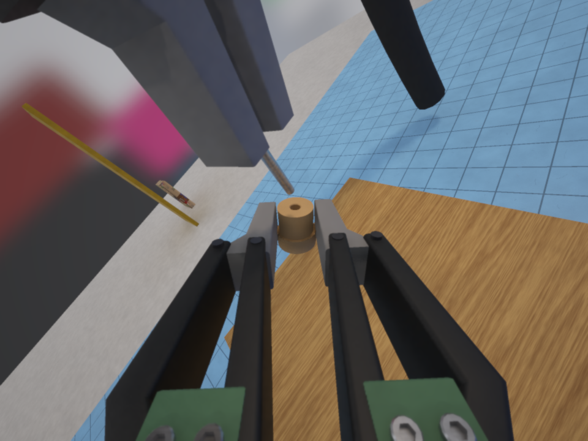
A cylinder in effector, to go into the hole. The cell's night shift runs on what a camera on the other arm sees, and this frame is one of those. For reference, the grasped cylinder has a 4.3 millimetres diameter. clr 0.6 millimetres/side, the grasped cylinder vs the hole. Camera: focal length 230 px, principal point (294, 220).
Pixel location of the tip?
(290, 190)
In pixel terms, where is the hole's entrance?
(295, 206)
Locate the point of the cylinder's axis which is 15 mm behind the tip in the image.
(278, 173)
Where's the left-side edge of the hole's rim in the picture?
(289, 206)
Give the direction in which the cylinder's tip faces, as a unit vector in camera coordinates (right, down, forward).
[0.33, 0.38, 0.86]
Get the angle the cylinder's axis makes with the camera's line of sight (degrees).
37
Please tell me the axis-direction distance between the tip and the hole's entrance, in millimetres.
12.6
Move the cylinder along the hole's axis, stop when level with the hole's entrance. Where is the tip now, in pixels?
(291, 212)
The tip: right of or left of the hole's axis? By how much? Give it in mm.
1.9 mm left
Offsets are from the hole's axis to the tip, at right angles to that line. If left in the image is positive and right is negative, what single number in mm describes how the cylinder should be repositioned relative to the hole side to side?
-1.9 mm
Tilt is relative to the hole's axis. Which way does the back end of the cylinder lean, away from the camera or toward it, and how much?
Toward the camera, 28 degrees.
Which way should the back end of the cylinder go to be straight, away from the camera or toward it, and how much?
Away from the camera, 28 degrees.
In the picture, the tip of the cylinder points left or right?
right
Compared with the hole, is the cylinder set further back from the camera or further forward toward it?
Further forward
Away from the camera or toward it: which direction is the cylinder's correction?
Away from the camera.
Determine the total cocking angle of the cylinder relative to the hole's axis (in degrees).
33
